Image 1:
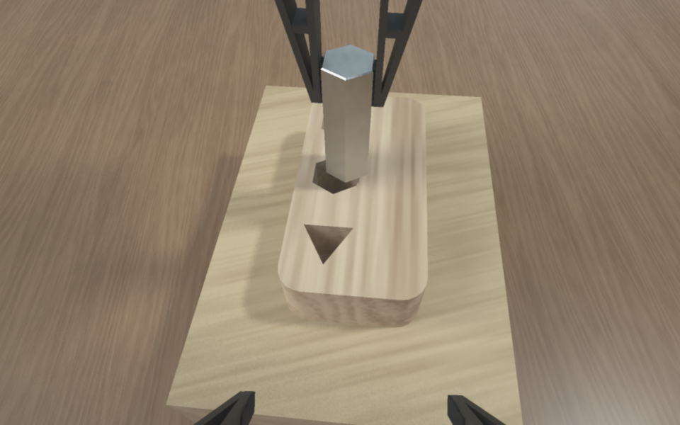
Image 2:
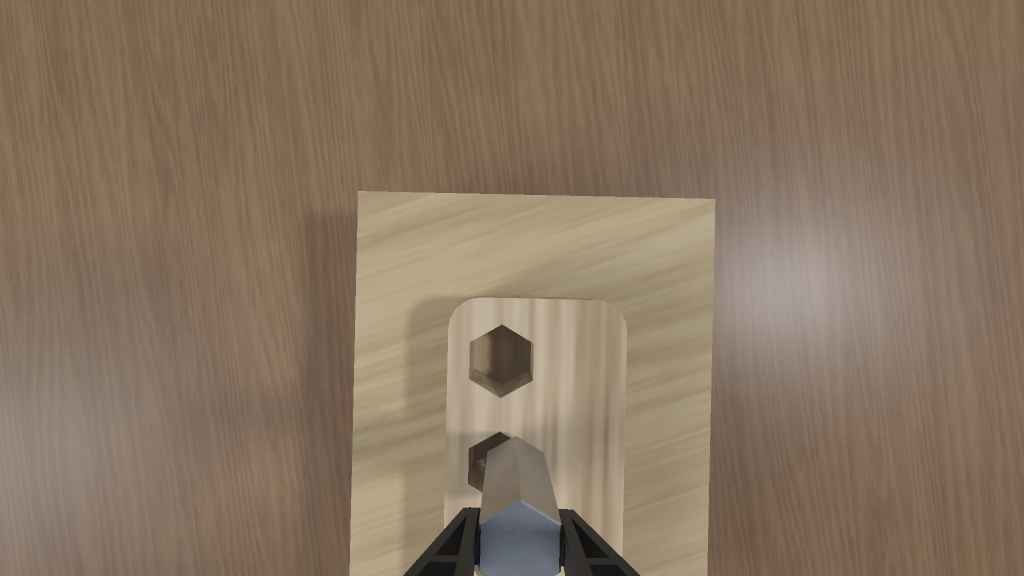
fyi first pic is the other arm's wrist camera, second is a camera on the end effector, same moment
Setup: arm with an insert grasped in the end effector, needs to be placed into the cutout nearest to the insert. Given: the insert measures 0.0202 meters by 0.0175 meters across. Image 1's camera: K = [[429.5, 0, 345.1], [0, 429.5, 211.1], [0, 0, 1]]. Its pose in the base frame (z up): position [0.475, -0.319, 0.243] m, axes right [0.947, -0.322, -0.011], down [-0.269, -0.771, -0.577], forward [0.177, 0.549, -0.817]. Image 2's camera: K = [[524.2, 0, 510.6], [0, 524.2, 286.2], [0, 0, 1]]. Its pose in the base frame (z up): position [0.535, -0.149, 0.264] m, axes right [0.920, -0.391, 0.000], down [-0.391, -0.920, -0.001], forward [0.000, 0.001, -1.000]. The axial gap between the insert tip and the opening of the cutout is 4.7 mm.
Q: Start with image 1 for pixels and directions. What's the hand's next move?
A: Shift the insert 5.2 mm left. Then guide it straight in.
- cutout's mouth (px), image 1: (335, 174)
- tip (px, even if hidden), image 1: (347, 165)
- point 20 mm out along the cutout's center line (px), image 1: (334, 142)
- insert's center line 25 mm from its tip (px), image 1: (347, 122)
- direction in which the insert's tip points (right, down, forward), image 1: [0.00, 0.59, 0.80]
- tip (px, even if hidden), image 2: (515, 468)
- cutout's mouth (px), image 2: (499, 466)
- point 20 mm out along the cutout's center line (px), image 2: (497, 491)
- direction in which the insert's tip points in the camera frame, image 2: [-0.01, 0.02, 1.00]
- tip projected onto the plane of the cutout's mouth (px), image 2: (515, 463)
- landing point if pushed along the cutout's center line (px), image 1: (347, 172)
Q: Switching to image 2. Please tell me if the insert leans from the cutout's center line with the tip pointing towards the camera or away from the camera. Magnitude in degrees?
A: 1 deg away
